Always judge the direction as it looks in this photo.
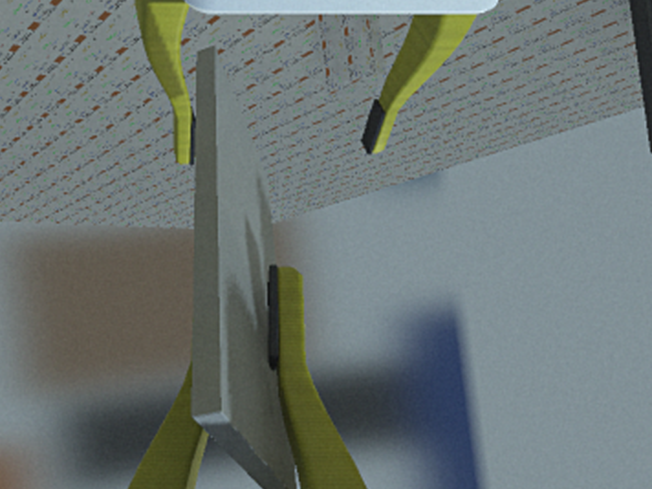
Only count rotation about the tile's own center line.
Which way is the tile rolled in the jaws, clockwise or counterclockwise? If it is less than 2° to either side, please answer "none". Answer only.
counterclockwise

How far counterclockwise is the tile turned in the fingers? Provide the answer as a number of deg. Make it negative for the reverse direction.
18.6
